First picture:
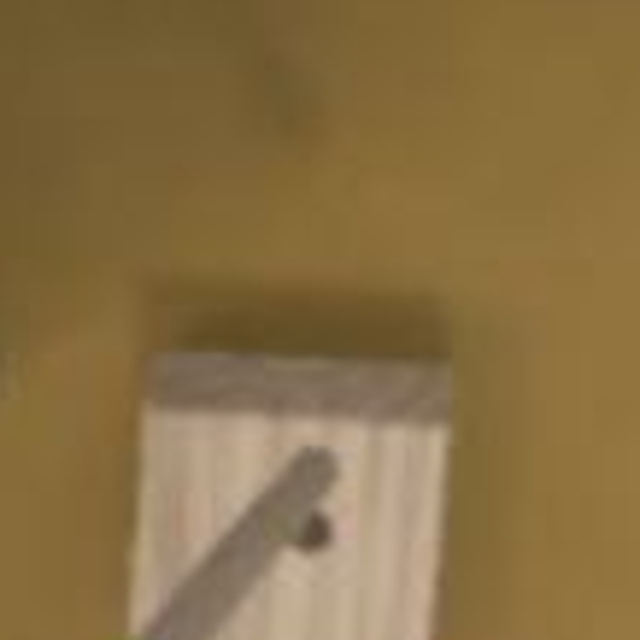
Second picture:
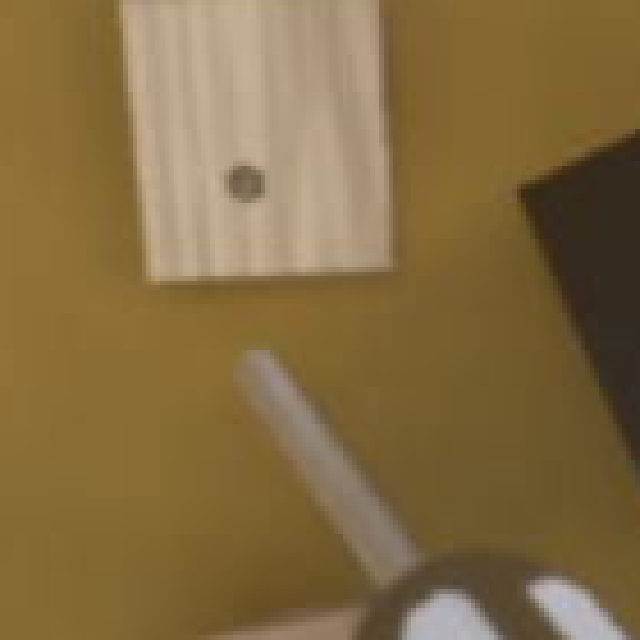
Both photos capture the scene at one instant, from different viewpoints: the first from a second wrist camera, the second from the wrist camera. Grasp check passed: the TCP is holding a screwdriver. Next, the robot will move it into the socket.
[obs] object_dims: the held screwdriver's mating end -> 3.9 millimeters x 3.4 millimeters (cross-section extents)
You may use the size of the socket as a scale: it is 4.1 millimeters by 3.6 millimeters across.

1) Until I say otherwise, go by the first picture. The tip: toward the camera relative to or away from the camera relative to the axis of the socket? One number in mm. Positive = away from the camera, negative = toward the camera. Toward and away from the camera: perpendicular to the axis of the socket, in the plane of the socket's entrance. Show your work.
The first picture: tip at (315, 468), socket at (308, 531)
The second picture: tip at (253, 367), socket at (246, 184)
Let g be the gap along the axis, d the offset away from the first picture's camera, and s the offset to the right in the first picture
s ≈ -0.3 mm
In the first picture it looks -4.5 mm out along the axis: 0.34 g + 0.94 d = -4.5
In the second picture it looks 16.2 mm out along the axis: 0.26 g - 0.96 d - 0.08 s = 16.2
Solving: g = 19.1 mm, d = -11.7 mm
Answer: -11.7

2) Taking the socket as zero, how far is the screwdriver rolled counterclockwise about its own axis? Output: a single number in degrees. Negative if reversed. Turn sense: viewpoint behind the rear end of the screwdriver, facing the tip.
21

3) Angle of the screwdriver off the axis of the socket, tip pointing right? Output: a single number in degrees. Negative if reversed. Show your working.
Tip at (315, 468)
30 mm back along its center line: (199, 609)
If it were straight, that would be at (290, 621)
The difference has a component of 91.9 px left
At about 15.84 px/mm, that's 91.9 / 15.84 = 5.8 mm
Its rear end leans asin(5.8 / 30) = 11° that way, so its tip points right
Answer: 11

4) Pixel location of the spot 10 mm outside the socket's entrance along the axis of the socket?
(301, 576)

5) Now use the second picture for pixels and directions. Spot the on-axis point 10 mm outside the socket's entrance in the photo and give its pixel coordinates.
(248, 212)

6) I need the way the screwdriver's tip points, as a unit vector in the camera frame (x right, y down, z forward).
[-0.38, -0.43, 0.82]

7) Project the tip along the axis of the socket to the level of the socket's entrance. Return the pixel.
(248, 303)

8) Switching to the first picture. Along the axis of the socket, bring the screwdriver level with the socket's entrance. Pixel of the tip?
(328, 387)
